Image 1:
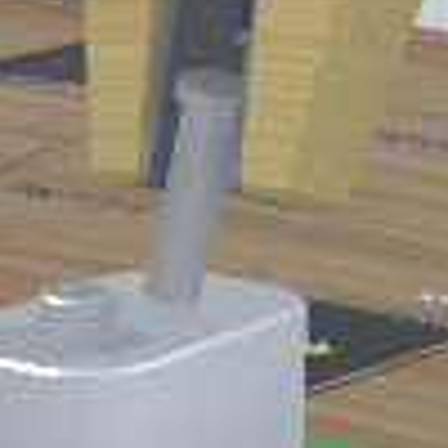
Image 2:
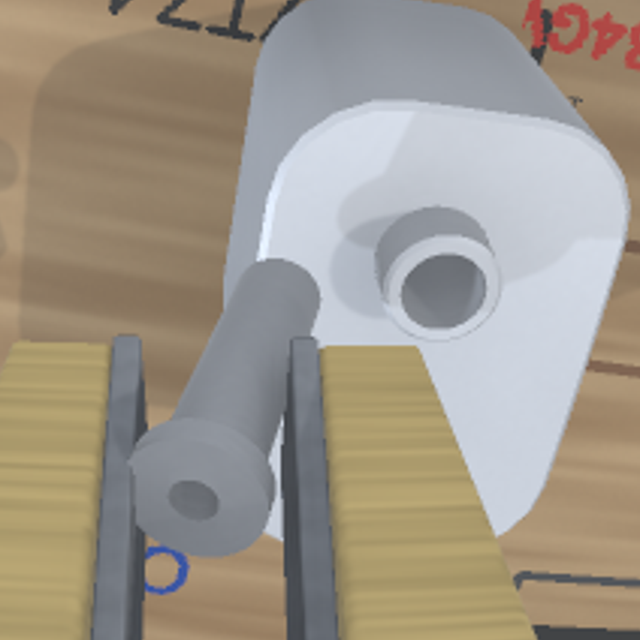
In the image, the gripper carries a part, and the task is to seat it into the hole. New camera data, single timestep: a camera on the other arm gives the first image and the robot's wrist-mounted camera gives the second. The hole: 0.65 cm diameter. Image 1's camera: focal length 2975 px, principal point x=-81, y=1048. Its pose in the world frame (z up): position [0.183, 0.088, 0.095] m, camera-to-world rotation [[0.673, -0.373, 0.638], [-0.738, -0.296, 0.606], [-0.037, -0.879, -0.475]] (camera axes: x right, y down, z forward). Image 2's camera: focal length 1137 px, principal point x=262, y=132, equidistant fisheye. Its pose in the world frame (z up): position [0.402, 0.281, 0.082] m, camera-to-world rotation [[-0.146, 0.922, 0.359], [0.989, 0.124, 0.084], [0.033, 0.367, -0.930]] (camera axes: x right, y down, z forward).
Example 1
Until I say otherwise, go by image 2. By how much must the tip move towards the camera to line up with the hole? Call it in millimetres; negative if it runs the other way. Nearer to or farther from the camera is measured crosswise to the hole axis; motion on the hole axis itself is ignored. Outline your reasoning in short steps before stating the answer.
Image 2: tip at x=278, y=296, hole at x=444, y=292
Image 1: tip at x=171, y=295, hole at x=78, y=290
Let g be the gap along the axis, d the offset away from image 2's camera, and s the offset to the right in image 2
s ≈ -11.9 mm
In image 2 it looks -3.7 mm out along the axis: 0.52 g + 0.84 d + 0.11 s = -3.7
In image 1 it looks -0.8 mm out along the axis: 0.97 g + 0.23 d + 0.08 s = -0.8
Solving: g = 1.0 mm, d = -3.4 mm
=> -3.4

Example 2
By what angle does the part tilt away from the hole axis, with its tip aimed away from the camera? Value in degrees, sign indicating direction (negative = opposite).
4

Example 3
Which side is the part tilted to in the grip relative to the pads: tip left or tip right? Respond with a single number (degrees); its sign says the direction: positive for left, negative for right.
-14

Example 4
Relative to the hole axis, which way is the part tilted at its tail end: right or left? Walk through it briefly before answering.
Tip at x=278, y=296
20 mm back along its center line: x=210, y=460
If it were straight, that would be at x=293, y=468
The difference has a component of 79.4 px left
At about 17.35 px/mm, that's 79.4 / 17.35 = 4.6 mm
Its tail end leans asin(4.6 / 20) = 13° that way, so its tip points right
=> left

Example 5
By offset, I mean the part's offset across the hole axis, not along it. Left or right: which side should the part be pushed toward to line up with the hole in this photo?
right

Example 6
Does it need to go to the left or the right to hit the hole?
right

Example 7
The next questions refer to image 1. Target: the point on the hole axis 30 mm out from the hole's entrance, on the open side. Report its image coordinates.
x=75, y=11

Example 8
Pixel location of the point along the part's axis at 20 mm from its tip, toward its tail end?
x=210, y=118

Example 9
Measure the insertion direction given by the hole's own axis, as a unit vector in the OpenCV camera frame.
[0.04, 0.88, 0.47]

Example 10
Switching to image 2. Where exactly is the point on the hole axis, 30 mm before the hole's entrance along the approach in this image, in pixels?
x=539, y=570

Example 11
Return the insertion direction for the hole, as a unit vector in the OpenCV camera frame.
[-0.03, -0.37, 0.93]

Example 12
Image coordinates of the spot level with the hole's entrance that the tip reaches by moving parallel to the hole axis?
x=277, y=290

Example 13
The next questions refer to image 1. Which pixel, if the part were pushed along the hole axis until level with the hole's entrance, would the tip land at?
x=171, y=303
